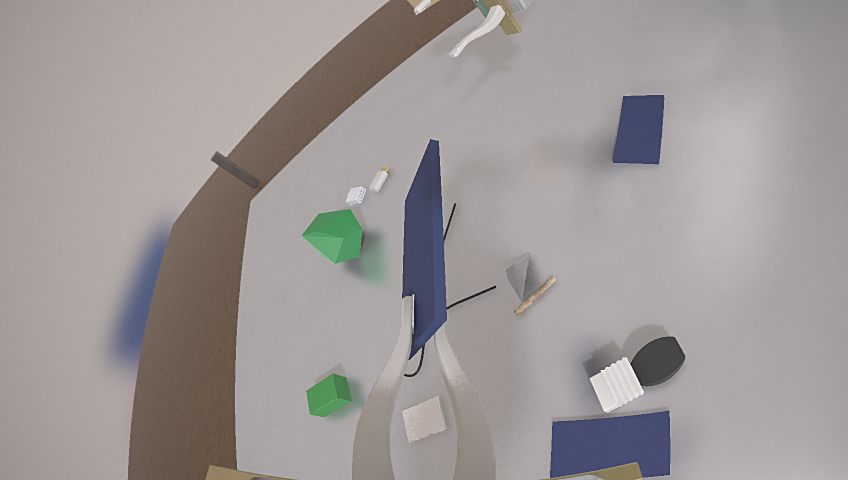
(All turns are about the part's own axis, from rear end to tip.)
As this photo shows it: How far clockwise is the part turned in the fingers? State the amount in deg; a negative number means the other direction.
17

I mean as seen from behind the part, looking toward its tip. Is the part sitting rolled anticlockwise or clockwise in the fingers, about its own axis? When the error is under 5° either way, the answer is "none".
Clockwise

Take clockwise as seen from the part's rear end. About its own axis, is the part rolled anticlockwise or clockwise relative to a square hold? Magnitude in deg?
Clockwise, 17°

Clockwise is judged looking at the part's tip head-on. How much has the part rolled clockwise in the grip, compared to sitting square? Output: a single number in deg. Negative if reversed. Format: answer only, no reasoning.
-17
